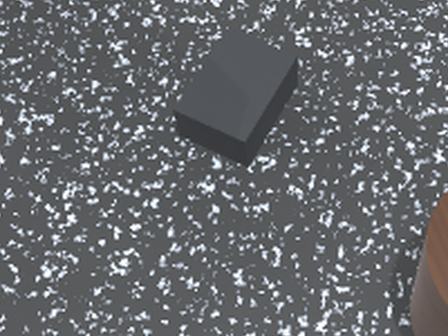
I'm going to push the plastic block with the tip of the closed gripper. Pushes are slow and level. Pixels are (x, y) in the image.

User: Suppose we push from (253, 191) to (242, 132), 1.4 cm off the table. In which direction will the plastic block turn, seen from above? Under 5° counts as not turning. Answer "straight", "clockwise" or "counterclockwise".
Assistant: straight
